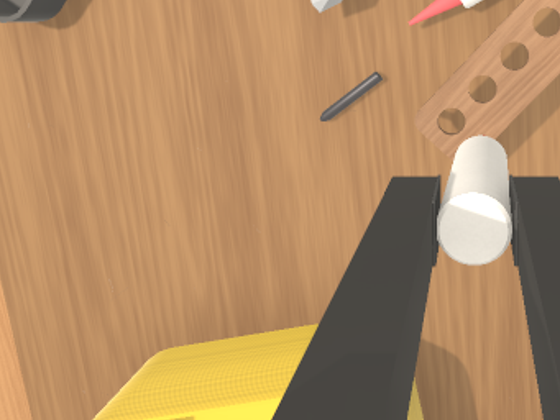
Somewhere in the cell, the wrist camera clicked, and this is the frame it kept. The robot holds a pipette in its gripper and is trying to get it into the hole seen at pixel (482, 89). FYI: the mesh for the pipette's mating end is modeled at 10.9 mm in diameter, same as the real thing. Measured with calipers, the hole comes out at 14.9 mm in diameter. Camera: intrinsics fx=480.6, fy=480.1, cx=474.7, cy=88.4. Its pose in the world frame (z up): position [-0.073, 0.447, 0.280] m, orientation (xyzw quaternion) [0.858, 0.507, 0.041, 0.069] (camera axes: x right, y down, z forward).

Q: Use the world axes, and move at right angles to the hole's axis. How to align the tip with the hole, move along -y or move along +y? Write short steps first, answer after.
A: Move right ≈ 0.6 mm, along [0.48, 0.88, 0.00]
Move toward the bottom of the picture ≈ -11.7 mm, along [0.88, -0.48, 0.00]
y: 0.6 × 0.88 + -11.7 × -0.48 = 6.1 mm
Answer: +y
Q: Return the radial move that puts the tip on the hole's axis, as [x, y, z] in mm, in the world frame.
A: [-10.0, 6.2, 0.0]
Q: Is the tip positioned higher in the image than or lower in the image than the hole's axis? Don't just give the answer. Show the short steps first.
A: Tip at (483, 137), hole at (482, 89)
Gap along the axis ≈ 53.8 mm
Pushed straight in, it lands at (481, 111)
Its miss has a component of 21.9 px toward the bottom of the picture
Scale that way ≈ 1.87 px/mm
Offset = 21.9 / 1.87 = 11.7 mm
Answer: Lower
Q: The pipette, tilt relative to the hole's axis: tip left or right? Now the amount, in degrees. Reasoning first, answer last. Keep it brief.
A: Tip at (483, 137)
50 mm back along its center line: (479, 177)
If it were straight, that would be at (486, 178)
The difference has a component of 6.8 px left
At about 3.17 px/mm, that's 6.8 / 3.17 = 2.1 mm
Its tail end leans asin(2.1 / 50) = 2° that way, so its tip points right
Answer: Right, 2°
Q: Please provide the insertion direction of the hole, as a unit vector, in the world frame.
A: [0.00, 0.00, -1.00]
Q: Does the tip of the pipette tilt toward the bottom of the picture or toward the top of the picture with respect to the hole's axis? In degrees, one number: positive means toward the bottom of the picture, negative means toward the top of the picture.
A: 0
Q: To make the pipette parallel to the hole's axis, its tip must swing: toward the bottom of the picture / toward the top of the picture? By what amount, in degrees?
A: 0°
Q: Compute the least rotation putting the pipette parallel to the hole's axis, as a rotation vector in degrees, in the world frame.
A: [-2, 2, 0]
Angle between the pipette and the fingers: 2°
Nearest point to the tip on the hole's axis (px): (484, 110)
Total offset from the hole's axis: 11.7 mm
